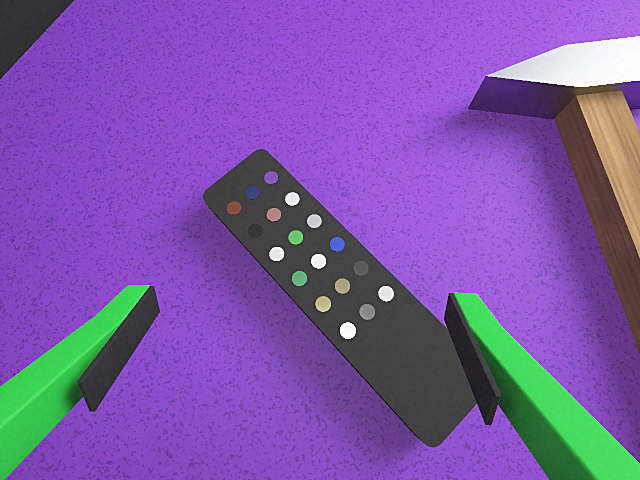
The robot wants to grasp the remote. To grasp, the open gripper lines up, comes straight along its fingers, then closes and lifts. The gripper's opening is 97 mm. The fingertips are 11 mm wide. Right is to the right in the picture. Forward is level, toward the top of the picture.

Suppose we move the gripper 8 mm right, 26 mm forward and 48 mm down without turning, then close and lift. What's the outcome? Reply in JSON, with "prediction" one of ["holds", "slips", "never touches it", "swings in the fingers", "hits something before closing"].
{"prediction": "slips"}

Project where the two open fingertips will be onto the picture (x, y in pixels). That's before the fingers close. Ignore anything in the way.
[223, 260] and [427, 264]

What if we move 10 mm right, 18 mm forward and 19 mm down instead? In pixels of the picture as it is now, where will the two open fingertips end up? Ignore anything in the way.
[209, 260] and [453, 265]
